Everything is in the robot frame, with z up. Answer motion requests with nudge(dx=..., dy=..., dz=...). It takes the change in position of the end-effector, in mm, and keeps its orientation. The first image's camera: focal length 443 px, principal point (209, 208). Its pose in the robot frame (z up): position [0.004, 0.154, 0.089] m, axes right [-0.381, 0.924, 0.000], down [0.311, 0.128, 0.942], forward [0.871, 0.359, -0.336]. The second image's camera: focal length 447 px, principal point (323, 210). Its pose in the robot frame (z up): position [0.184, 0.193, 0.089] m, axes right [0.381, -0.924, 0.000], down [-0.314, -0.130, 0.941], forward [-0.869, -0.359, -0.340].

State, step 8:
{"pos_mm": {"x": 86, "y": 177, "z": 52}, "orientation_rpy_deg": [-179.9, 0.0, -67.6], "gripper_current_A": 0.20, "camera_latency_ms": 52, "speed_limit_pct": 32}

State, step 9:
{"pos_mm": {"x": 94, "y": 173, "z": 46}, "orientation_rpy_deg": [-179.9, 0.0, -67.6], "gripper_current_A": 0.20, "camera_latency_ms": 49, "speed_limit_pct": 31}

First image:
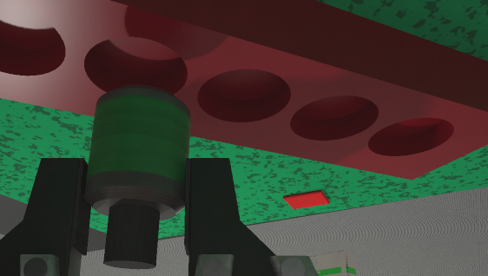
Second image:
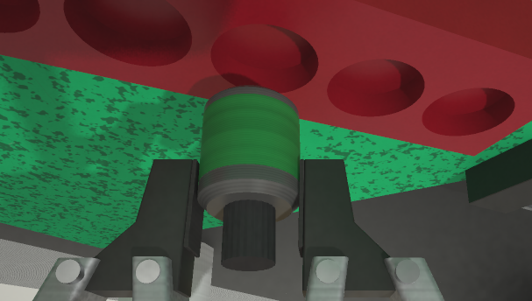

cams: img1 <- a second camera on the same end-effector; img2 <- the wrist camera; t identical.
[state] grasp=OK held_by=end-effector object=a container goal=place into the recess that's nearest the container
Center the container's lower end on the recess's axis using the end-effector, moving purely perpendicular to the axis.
nudge(dx=4, dy=-2, dz=0)
